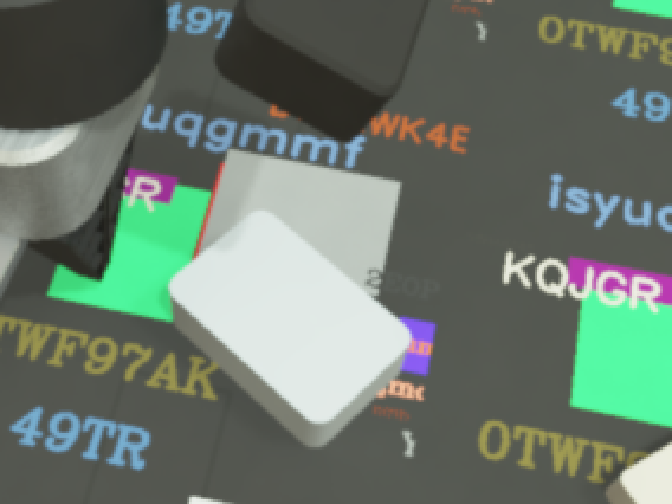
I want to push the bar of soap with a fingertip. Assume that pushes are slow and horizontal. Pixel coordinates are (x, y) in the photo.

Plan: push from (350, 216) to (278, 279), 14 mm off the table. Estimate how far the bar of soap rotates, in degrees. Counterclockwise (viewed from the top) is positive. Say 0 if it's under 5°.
22
